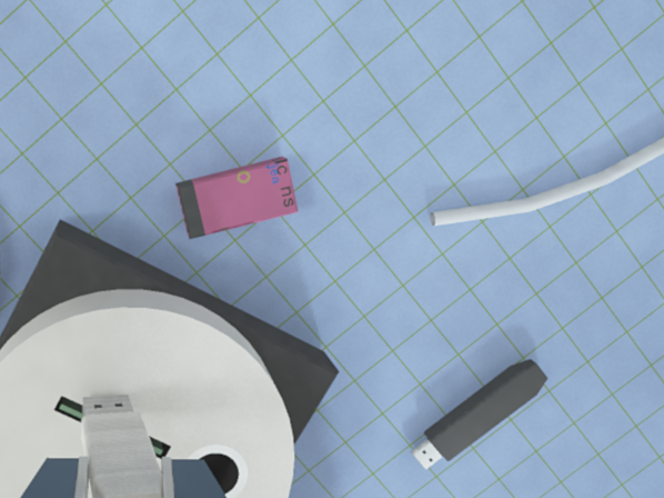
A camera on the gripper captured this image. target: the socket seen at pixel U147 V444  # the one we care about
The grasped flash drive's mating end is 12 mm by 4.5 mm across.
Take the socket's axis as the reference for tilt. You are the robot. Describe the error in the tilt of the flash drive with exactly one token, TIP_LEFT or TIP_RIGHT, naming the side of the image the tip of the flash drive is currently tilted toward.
TIP_LEFT

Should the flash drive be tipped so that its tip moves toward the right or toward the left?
Its tip should move toward the right.

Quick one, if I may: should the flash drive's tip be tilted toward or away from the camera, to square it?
Away

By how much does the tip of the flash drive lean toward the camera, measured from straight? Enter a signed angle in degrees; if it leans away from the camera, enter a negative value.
4°

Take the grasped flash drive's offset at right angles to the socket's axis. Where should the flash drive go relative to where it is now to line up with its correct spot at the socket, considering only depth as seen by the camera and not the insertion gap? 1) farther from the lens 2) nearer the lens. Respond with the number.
1

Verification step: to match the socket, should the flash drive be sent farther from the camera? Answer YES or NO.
YES

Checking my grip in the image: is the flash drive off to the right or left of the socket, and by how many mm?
Left, 10.7 mm

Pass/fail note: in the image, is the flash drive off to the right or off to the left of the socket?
Off to the left

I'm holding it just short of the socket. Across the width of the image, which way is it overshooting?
To the left.

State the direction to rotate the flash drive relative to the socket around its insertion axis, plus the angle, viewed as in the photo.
clockwise, 26°

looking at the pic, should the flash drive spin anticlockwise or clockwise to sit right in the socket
clockwise
